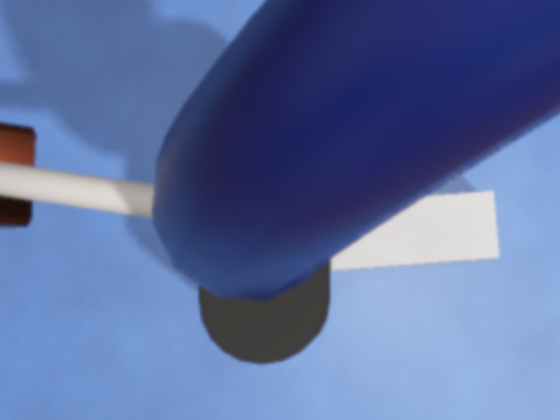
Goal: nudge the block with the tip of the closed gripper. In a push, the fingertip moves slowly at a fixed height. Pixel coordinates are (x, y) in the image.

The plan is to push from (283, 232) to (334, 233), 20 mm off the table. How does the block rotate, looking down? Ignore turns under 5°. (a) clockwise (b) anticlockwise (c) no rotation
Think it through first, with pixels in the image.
In the image, it goes mostly right.
The center of mass is at (408, 233).
The push's line passes through the center of mass.
Pushing right, through the center of mass, slides it with almost no turn.
Answer: c
